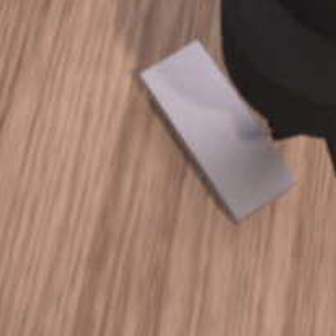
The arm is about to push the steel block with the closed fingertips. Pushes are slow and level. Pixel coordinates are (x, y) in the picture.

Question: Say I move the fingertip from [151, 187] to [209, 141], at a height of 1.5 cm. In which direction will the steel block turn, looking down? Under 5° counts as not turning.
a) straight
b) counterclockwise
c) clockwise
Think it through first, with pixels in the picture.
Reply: In the picture, it goes mostly right.
The center of mass is at [217, 134].
The push's line passes through the center of mass.
Pushing right, through the center of mass, slides it with almost no turn.
Answer: a
